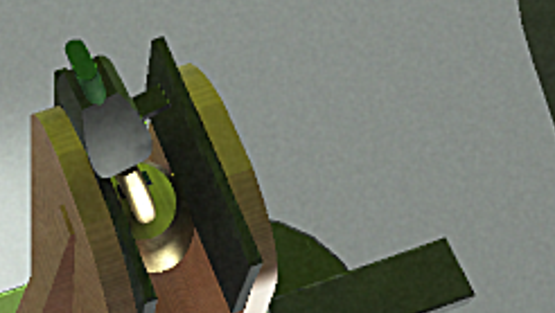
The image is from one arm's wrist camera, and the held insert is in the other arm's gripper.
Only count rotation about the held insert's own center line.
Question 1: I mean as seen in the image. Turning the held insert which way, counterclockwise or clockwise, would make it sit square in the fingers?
Clockwise
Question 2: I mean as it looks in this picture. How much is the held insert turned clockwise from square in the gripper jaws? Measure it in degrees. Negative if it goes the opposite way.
-4.9
